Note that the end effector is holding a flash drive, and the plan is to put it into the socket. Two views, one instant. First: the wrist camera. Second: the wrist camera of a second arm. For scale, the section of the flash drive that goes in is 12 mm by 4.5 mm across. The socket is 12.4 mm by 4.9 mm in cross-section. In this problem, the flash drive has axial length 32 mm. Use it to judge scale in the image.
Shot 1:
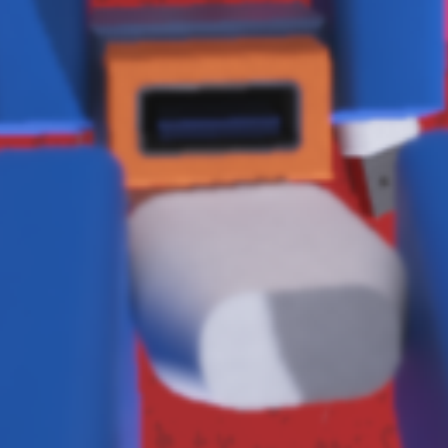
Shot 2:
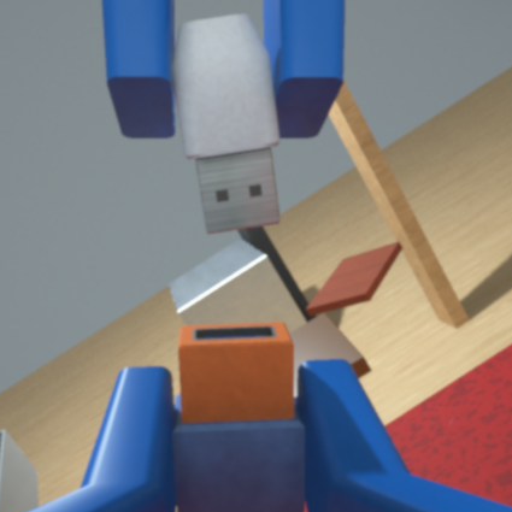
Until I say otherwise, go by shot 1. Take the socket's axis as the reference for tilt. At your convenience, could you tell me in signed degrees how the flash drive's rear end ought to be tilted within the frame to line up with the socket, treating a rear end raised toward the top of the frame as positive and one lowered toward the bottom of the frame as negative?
+2°
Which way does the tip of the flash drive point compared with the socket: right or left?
Left
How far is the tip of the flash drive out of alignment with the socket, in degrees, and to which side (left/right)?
7 degrees, left
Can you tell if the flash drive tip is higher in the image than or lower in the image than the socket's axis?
lower
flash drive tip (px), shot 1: (204, 213)
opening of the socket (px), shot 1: (219, 118)
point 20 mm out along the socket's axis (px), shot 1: (235, 156)
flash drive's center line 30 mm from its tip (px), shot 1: (295, 337)
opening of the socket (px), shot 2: (234, 333)
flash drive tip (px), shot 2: (242, 227)
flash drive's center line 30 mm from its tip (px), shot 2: (215, 33)
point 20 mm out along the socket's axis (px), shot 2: (230, 210)
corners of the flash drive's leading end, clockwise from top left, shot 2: (206, 231), (277, 220), (281, 223), (206, 234)
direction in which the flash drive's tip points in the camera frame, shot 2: [0.15, 0.97, 0.21]
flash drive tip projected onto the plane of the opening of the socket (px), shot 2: (245, 324)
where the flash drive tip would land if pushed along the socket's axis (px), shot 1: (195, 174)
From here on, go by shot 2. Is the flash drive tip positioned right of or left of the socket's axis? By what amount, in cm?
right, 0.18 cm
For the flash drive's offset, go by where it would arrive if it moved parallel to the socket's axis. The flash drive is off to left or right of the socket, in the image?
Right
